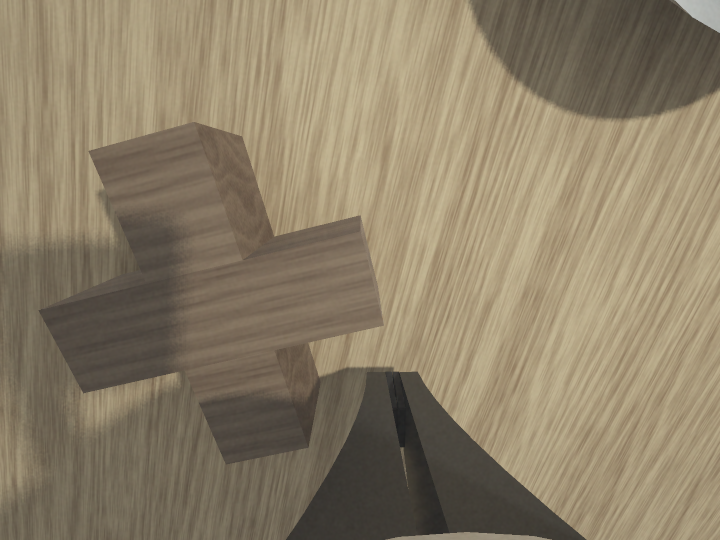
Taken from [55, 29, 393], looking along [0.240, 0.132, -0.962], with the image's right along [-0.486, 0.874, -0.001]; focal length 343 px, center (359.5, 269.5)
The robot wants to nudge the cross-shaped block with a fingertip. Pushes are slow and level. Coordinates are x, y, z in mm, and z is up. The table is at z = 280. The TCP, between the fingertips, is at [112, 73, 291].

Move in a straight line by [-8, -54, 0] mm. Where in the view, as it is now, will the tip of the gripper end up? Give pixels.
[259, 299]

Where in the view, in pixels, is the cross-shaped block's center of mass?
[234, 296]

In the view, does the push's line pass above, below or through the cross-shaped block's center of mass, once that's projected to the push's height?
Through it

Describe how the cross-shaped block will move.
It slides along with almost no turn.

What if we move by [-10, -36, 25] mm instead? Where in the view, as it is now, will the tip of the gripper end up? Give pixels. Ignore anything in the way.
[298, 357]

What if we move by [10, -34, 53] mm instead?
[233, 521]
